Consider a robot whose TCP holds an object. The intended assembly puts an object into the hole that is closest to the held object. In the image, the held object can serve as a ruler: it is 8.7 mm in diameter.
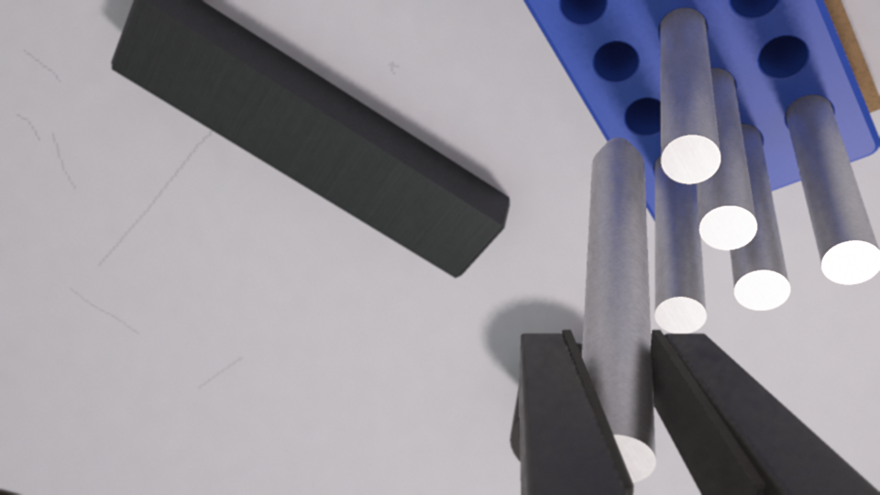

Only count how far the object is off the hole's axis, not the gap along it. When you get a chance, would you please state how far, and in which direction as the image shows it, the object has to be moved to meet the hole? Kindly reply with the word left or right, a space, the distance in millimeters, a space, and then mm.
left 1.6 mm
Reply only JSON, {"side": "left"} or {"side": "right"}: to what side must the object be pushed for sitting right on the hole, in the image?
{"side": "left"}
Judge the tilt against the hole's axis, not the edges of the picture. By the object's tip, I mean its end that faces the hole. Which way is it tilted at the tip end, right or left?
left
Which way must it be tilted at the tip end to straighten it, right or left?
right
